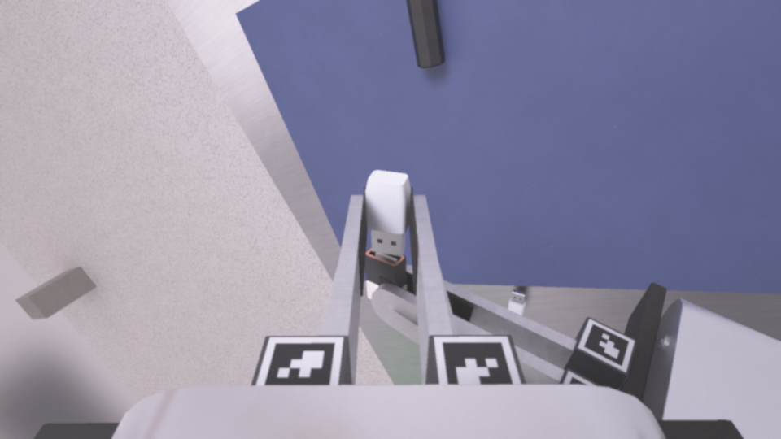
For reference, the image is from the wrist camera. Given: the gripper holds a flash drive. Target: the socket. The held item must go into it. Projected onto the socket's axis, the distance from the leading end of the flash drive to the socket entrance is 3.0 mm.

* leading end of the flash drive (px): (388, 250)
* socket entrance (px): (384, 255)
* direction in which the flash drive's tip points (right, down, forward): [0.00, 0.83, 0.56]
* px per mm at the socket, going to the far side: 1.6
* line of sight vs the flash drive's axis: 52 degrees

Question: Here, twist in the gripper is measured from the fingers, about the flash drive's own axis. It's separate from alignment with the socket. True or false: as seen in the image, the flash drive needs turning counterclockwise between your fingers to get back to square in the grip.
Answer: True

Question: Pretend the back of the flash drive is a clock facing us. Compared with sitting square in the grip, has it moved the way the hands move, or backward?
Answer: It has moved the way the hands move, 16°.

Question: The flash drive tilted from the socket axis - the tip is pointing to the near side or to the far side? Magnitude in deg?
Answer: far side, 1 degree

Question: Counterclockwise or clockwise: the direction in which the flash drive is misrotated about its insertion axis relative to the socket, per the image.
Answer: counterclockwise

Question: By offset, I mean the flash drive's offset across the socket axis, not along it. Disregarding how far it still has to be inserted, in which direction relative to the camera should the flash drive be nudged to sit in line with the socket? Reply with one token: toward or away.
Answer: away

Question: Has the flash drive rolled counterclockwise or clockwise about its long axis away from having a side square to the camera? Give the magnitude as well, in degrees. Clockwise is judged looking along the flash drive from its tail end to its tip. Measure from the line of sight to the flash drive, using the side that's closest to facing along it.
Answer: clockwise, 16 degrees

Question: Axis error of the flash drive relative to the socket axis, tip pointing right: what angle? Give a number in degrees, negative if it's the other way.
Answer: -2

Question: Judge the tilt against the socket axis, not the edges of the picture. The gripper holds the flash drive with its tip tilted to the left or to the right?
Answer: The tip is tilted to the left.
